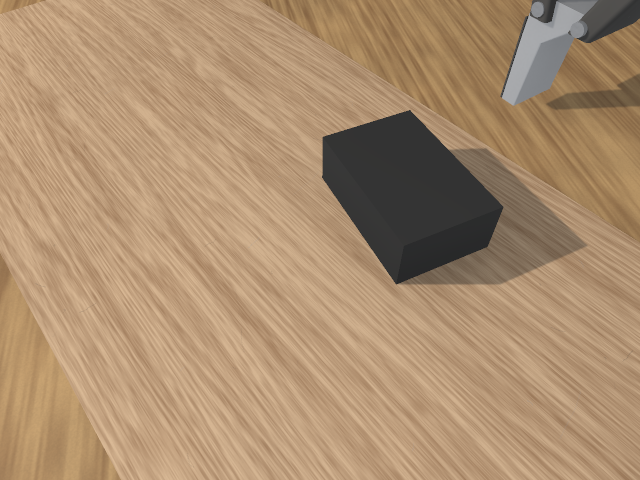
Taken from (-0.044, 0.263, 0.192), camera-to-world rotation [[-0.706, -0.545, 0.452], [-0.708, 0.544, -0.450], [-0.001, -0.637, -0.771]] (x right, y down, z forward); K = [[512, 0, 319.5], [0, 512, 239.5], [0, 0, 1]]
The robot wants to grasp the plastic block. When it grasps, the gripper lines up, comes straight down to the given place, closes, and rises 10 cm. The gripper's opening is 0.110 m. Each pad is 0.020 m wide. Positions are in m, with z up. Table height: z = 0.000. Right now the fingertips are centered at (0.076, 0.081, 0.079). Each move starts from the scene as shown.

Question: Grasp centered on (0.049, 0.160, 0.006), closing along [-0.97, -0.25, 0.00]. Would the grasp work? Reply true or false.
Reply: false

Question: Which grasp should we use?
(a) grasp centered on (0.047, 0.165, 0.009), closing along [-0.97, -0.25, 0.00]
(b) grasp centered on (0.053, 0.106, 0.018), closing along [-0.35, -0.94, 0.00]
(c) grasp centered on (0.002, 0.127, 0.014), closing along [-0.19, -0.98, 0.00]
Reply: (b)

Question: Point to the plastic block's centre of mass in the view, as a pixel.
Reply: (403, 190)

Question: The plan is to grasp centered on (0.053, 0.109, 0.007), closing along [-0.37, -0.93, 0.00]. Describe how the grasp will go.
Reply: It's held firmly, and lifts cleanly.

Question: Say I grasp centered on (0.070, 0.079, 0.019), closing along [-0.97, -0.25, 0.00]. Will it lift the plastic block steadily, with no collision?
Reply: No.

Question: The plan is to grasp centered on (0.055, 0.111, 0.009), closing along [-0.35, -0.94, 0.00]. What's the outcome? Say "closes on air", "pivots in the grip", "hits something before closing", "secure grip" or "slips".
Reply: secure grip

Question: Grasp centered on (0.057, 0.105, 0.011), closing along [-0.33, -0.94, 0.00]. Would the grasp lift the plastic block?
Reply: Yes.

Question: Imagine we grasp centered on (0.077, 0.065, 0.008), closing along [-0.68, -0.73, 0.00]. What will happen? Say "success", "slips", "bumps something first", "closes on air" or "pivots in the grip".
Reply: slips

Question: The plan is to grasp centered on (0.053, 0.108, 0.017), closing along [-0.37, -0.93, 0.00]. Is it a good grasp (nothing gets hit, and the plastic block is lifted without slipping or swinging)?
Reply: Yes
